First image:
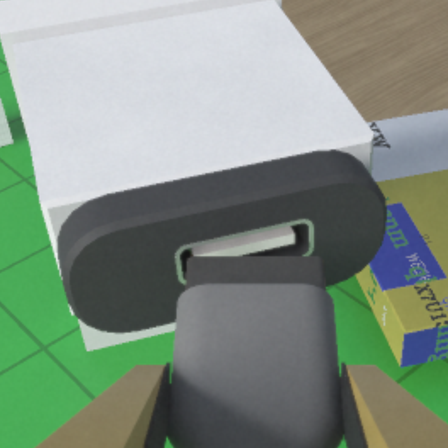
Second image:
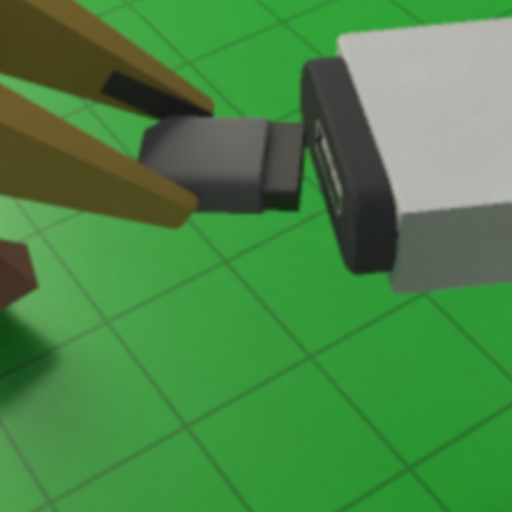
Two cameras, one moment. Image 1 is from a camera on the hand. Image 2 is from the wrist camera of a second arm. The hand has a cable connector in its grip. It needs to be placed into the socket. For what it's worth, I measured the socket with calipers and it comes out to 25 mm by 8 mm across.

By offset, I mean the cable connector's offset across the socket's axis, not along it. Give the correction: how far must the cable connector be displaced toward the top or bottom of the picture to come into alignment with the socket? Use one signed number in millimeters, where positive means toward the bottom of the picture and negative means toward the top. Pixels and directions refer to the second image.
+1 mm
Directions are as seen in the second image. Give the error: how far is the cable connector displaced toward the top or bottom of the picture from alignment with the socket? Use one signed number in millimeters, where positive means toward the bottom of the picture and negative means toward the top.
-1 mm
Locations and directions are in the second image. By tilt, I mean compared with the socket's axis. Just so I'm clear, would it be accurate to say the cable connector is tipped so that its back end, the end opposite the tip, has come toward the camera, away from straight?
No
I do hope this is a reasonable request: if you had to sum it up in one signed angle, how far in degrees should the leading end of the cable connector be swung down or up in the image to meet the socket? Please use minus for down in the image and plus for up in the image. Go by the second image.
+7°
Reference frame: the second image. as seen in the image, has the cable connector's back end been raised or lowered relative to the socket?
it's been raised.
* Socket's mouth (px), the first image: (246, 252)
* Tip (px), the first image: (255, 269)
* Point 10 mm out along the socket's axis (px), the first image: (261, 286)
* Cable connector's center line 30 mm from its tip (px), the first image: (255, 409)
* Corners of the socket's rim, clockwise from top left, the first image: (178, 250), (309, 221), (309, 254), (183, 282)
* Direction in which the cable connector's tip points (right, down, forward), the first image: [0.00, -0.77, 0.64]
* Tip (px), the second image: (302, 166)
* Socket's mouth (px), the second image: (328, 166)
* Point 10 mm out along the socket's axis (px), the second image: (288, 170)
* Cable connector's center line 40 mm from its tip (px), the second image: (144, 162)
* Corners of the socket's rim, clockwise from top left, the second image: (317, 120), (340, 191), (338, 214), (316, 143)
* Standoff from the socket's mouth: 7 mm
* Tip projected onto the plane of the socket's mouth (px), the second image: (328, 163)
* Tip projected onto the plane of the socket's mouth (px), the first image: (245, 248)
